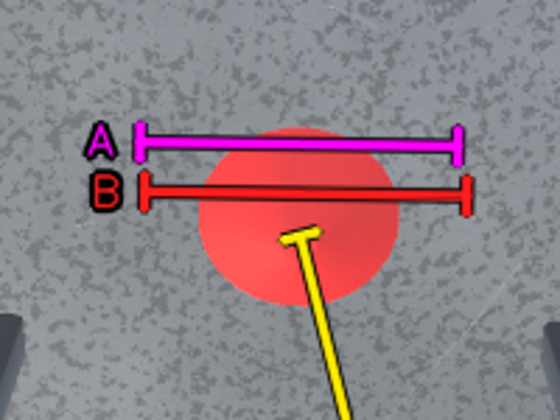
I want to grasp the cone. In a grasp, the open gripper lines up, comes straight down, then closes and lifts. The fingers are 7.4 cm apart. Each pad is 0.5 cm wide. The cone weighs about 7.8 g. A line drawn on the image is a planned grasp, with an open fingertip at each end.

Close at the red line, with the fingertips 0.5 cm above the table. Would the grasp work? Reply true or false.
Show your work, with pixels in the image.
Open fingertips: (144, 191) and (466, 196)
Way in: clear.
The fingers overlap it by 0.5 cm from their tips.
They meet a corner or a slope.
That's too steep for friction to hold.
Answer: false
